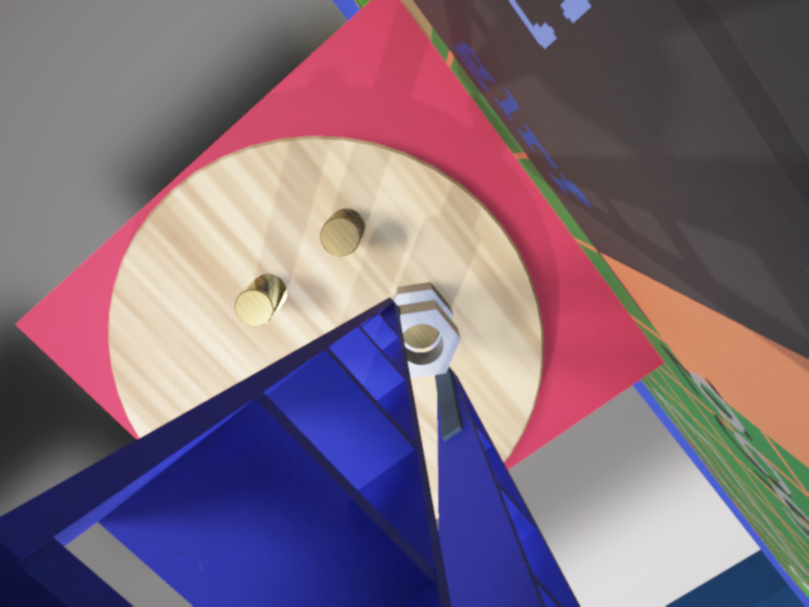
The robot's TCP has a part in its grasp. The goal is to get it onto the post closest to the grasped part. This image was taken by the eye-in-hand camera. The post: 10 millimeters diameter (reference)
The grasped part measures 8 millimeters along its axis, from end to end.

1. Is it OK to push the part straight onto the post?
Yes. It's lined up and straight, so push it straight on.
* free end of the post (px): (420, 331)
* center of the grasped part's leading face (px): (420, 332)
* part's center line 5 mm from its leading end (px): (421, 339)
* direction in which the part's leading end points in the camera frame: [0.00, -0.28, 0.96]
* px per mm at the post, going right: 4.0
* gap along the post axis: 1 mm
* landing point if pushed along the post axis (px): (420, 331)
